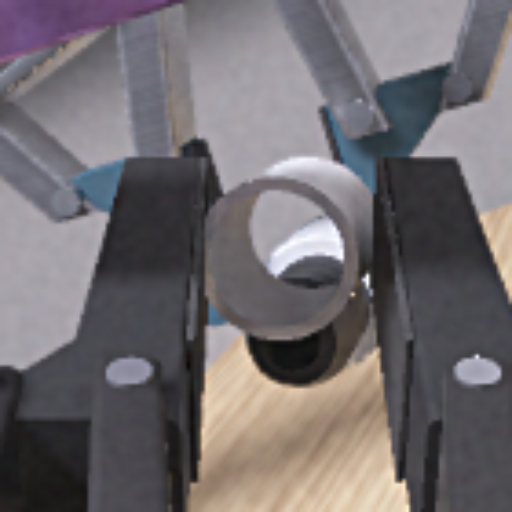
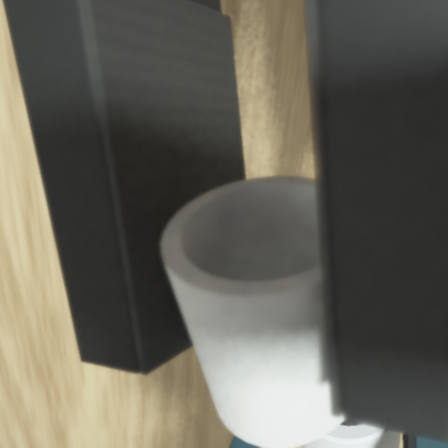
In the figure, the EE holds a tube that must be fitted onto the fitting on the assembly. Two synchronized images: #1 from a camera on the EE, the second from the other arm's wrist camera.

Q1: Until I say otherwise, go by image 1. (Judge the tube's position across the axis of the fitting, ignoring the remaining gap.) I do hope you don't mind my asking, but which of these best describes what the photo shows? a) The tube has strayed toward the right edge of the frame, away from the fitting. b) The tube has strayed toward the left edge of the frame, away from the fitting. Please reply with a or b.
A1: a

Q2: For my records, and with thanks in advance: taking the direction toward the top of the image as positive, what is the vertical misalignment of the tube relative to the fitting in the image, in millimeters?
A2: +16.5 mm

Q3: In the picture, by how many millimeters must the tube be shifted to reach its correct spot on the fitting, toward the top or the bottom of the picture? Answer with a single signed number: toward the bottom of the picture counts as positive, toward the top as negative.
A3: +16.5 mm
